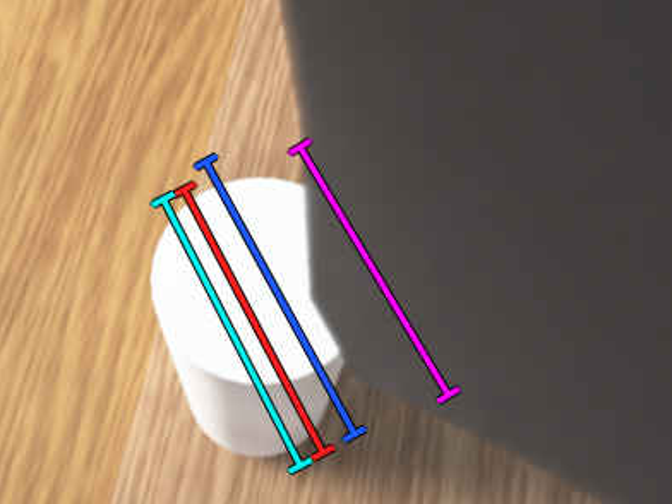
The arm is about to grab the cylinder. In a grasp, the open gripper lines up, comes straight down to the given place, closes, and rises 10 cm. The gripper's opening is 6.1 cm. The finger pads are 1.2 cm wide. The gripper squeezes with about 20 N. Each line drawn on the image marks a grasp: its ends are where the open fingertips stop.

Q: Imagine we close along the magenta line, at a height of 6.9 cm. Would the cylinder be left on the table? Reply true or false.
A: true
